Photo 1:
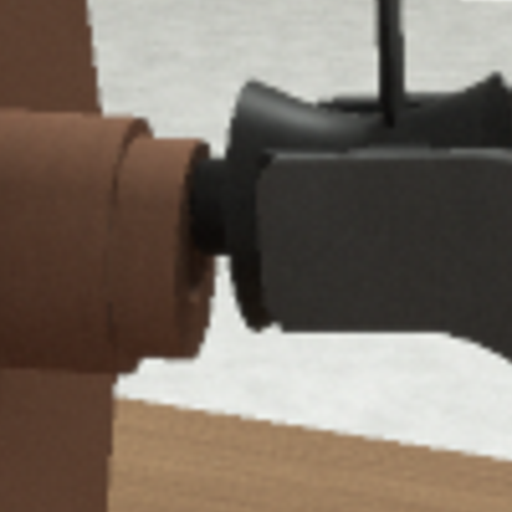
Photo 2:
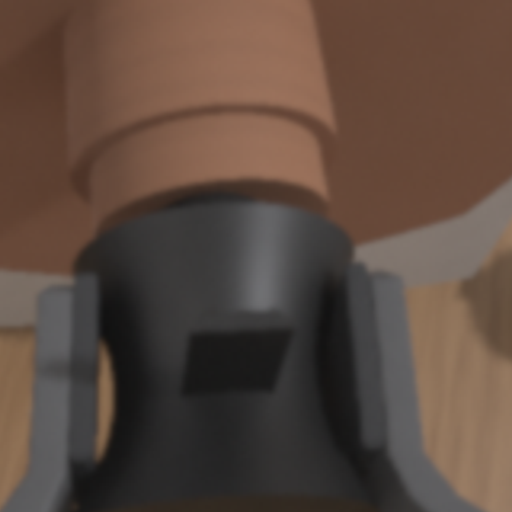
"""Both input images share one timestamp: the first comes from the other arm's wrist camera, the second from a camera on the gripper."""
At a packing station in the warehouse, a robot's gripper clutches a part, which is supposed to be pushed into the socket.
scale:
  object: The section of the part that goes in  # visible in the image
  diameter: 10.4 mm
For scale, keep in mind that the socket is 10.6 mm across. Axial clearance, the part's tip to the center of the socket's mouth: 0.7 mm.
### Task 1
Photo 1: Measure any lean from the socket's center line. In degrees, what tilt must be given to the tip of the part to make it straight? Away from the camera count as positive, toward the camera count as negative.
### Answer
-4.7°

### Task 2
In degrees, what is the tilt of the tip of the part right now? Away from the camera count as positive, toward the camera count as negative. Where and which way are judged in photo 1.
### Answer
+4.7°

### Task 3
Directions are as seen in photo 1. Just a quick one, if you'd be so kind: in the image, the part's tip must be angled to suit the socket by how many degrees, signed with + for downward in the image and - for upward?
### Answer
-3.7°

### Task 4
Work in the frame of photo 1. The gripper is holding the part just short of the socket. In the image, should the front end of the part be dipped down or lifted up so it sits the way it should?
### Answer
up

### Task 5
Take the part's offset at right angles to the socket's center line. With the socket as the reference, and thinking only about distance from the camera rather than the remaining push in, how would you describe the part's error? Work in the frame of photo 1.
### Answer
Closer to the camera than the target

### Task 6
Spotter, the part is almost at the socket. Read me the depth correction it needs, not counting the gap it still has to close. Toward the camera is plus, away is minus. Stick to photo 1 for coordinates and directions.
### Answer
-1.7 mm
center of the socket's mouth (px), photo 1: [197, 251]
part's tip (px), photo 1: [203, 207]
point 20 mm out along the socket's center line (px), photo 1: [383, 262]
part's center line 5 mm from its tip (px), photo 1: [248, 207]
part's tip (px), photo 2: [211, 216]
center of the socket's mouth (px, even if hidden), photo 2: [211, 229]
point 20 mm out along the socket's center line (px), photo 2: [231, 420]
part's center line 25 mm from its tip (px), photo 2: [220, 464]
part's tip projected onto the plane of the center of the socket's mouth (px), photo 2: [210, 210]
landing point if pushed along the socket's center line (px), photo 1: [197, 207]

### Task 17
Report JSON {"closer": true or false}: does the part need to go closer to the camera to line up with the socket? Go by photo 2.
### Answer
{"closer": false}

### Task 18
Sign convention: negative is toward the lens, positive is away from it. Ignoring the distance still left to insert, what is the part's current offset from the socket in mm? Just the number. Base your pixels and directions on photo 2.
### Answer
-4.9
